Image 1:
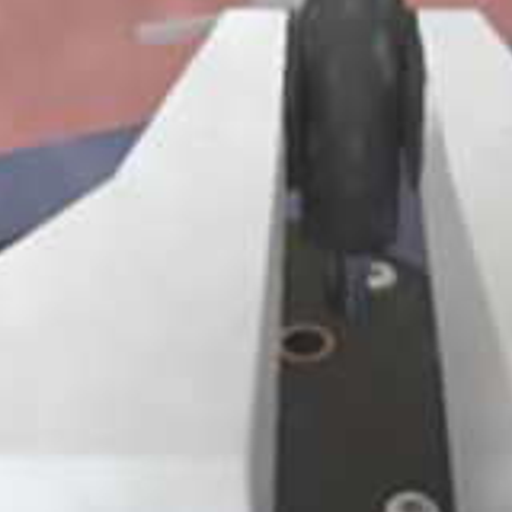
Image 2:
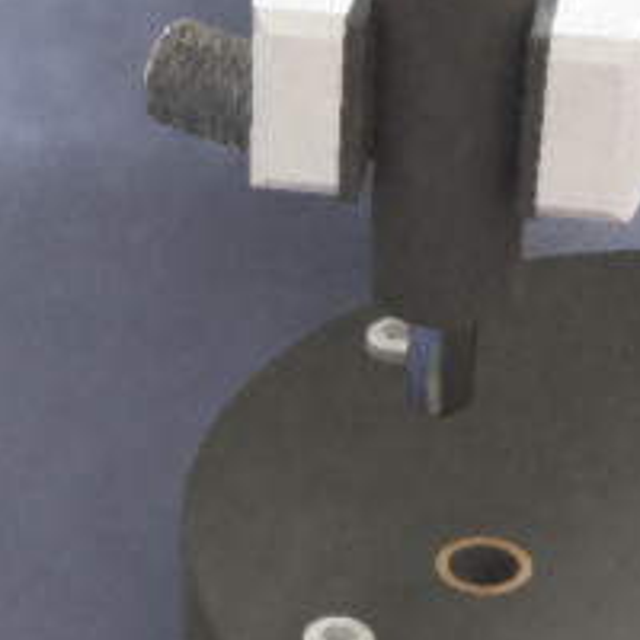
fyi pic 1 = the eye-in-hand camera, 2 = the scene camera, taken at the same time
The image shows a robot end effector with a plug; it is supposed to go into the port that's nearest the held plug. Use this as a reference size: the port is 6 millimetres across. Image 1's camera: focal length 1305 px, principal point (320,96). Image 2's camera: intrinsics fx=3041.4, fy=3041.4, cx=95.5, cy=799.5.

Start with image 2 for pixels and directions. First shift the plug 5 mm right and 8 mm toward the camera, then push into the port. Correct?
Yes. It's already straight, so go ahead.
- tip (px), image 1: (346,309)
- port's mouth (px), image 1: (304,342)
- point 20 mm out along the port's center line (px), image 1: (303,211)
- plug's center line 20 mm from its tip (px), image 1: (350,163)
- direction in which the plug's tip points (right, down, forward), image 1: [-0.01, 0.91, 0.41]
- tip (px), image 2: (438,403)
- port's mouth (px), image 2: (483,565)
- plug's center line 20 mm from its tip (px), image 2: (448,188)
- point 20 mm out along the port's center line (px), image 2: (500,355)
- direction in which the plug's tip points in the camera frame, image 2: [0.04, 0.74, 0.67]
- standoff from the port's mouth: 10 mm
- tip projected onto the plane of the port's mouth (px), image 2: (432,508)
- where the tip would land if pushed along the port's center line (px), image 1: (345,377)

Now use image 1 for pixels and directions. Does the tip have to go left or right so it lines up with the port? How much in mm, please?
5 mm left

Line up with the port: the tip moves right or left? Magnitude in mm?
5 mm left
